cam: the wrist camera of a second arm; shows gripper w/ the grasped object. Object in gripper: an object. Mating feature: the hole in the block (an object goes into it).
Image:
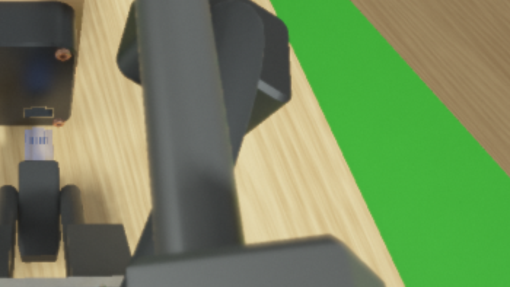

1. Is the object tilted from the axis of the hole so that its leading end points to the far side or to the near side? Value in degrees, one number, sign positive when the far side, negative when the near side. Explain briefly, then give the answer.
Leading end at [38, 132]
50 mm back along its center line: [39, 253]
If it were straight, that would be at [39, 253]
The difference has a component of 0.0 px to the far side
At about 0.7 px/mm, that's 0.0 / 0.7 = 0.0 mm
Its rear end leans asin(0.0 / 50) = 0° that way
Answer: 0
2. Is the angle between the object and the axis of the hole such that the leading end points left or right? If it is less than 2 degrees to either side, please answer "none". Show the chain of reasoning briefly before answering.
Leading end at [38, 132]
50 mm back along its center line: [39, 253]
If it were straight, that would be at [39, 253]
The difference has a component of 0.0 px left
At about 2.63 px/mm, that's 0.0 / 2.63 = 0.0 mm
Its rear end leans asin(0.0 / 50) = 0° that way
Answer: none
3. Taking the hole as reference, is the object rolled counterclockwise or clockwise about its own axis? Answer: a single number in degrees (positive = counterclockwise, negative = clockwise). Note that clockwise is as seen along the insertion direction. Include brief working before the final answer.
Across its leading end, its midline runs from [25, 132] to [52, 132]
Matched to the hole, that would run from [25, 132] to [52, 132]
So it's rolled about 0°
Answer: 0
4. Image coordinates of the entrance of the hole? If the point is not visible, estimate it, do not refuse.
[38, 112]
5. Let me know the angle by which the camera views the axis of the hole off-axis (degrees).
64
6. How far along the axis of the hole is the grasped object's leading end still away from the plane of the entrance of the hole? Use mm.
9.2 mm
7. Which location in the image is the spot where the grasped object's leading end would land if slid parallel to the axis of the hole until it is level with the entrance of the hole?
[38, 112]
